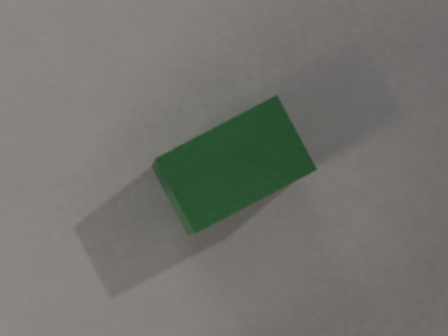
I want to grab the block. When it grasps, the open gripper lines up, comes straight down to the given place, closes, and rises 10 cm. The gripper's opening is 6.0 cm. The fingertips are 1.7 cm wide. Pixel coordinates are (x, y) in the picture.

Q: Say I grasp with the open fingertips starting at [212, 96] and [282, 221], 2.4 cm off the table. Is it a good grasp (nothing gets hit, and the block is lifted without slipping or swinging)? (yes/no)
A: yes
